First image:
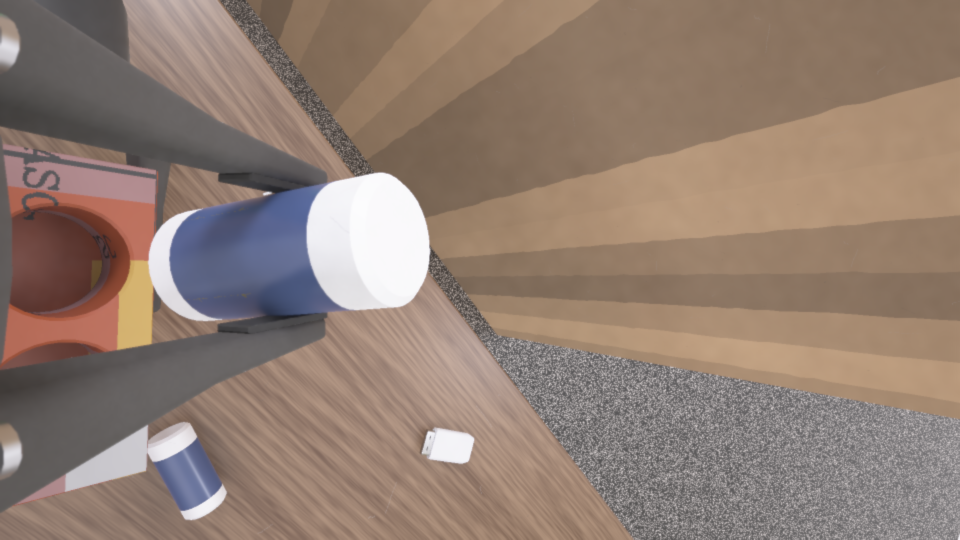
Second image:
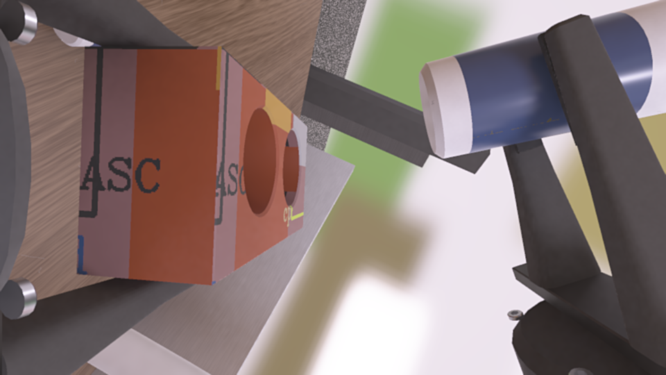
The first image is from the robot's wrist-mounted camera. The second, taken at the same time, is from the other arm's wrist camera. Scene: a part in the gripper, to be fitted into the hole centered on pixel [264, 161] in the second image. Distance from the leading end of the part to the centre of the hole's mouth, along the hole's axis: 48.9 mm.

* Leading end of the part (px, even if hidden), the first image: (199, 266)
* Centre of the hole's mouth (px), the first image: (65, 261)
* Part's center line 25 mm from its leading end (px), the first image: (272, 256)
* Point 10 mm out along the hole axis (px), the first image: (75, 261)
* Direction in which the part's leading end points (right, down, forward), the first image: [-0.92, 0.09, 0.39]
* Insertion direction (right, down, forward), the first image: [-0.80, -0.01, 0.60]
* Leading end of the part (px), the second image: (427, 113)
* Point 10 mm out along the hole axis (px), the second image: (295, 163)
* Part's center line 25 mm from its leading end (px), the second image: (517, 92)
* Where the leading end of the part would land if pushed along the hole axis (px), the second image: (267, 110)
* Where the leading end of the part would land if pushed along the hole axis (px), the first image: (130, 266)
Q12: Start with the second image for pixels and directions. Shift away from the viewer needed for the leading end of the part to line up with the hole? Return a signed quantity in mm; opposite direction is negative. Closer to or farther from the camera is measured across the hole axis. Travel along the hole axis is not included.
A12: -2.8
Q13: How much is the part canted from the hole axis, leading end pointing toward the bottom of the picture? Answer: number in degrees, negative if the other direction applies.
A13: +15
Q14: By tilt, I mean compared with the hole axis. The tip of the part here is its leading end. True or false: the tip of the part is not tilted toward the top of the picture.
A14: True
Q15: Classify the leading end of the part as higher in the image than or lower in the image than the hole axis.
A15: Higher
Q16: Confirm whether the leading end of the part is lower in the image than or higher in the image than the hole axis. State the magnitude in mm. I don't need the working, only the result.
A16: Higher, 16.0 mm
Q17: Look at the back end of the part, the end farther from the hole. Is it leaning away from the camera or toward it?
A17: Toward it
